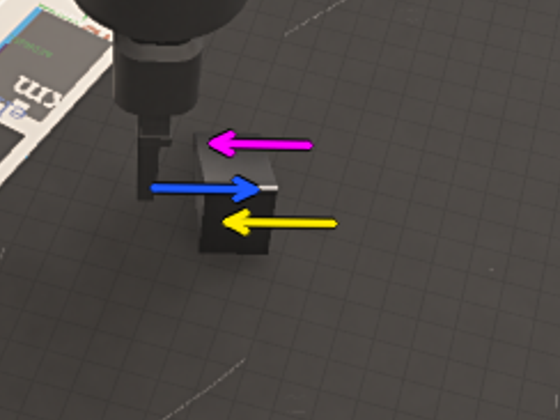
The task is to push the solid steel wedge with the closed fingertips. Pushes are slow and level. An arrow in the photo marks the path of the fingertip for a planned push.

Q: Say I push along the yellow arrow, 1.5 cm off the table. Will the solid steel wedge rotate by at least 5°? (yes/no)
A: yes
